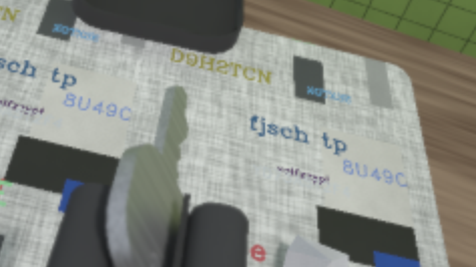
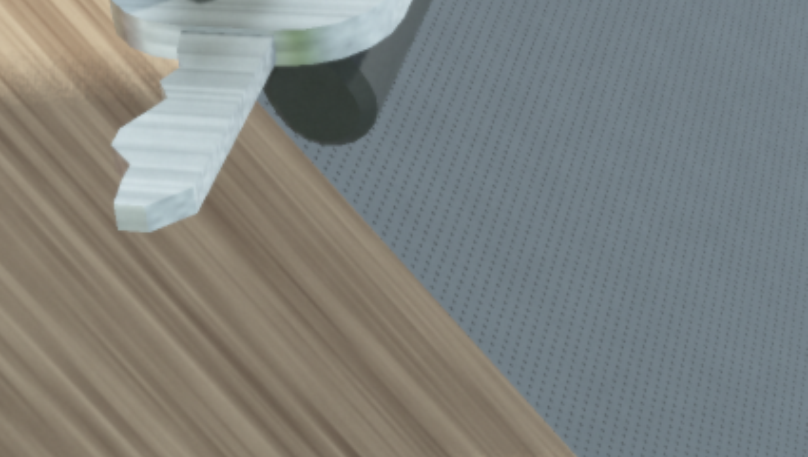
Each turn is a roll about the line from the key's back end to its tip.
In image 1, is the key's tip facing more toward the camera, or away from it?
away
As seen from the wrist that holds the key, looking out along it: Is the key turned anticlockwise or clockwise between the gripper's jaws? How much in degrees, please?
anticlockwise, 29°
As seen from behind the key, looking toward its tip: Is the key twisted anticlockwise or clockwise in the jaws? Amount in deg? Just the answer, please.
anticlockwise, 29°
